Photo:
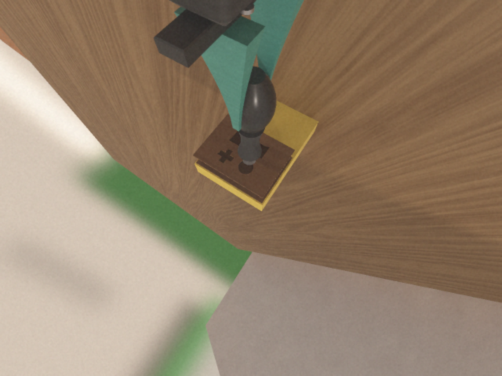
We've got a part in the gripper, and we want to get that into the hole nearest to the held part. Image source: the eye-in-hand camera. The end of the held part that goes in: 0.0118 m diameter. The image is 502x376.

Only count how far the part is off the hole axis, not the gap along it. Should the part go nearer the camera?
Yes
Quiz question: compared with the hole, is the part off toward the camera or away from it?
Away from it
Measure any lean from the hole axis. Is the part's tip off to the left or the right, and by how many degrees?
The left, 1.7°
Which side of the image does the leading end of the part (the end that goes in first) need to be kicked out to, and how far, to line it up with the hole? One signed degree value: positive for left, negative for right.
-1.7°
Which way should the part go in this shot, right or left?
It should go left.
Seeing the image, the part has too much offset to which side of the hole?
The right
